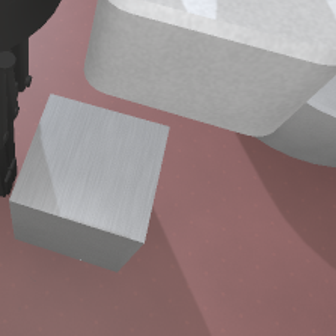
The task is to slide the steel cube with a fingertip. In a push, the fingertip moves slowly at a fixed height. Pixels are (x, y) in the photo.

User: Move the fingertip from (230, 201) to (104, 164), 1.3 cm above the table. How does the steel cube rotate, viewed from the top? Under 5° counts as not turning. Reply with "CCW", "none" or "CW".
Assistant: CCW
